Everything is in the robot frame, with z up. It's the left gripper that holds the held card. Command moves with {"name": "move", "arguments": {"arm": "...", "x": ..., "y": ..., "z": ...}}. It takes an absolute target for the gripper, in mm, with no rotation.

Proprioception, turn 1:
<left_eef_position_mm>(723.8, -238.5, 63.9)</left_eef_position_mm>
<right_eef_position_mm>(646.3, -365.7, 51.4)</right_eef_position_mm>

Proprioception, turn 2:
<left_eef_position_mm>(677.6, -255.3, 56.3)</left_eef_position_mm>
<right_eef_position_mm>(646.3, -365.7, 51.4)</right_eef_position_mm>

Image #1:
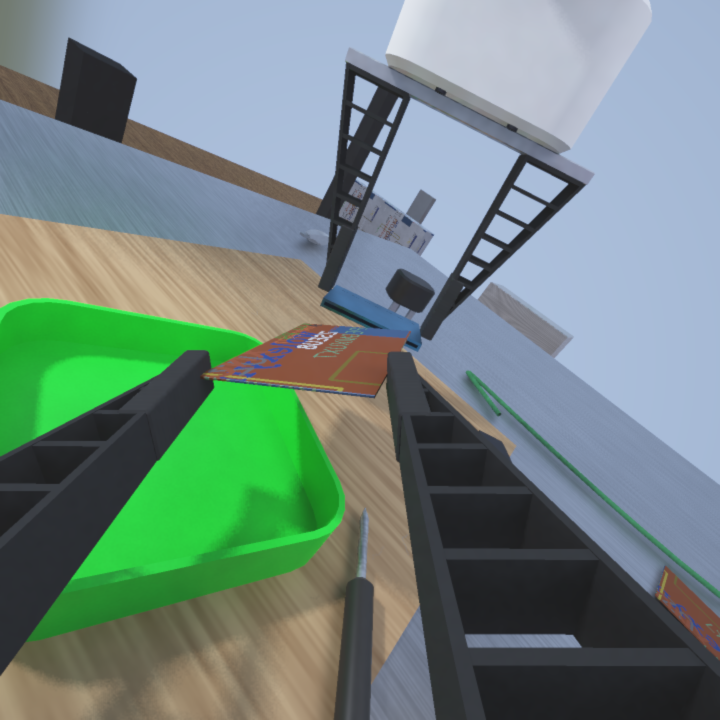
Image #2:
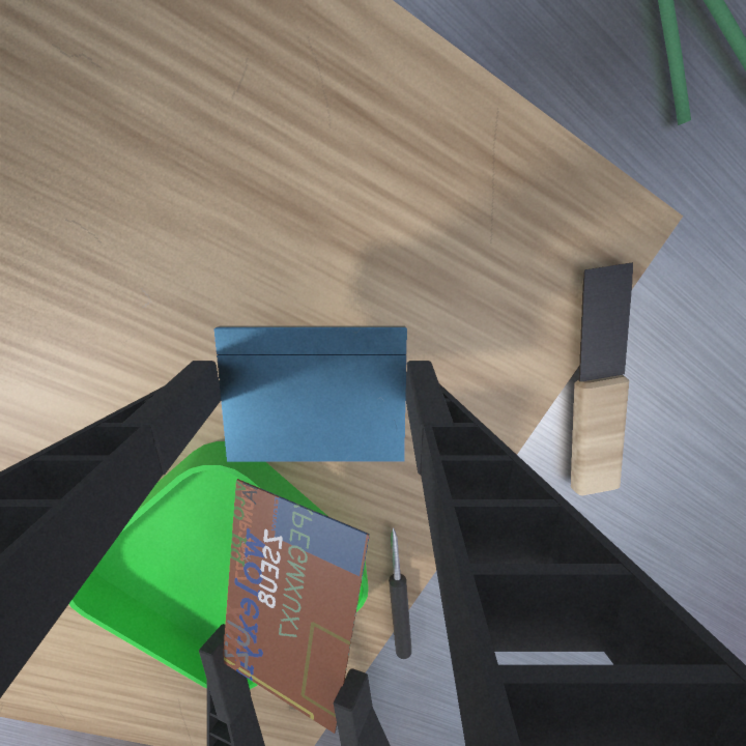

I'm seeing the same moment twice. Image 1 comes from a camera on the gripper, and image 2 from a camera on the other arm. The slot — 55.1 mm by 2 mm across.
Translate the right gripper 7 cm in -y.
{"name": "move", "arguments": {"arm": "right", "x": 646.3, "y": -435.7, "z": 51.4}}
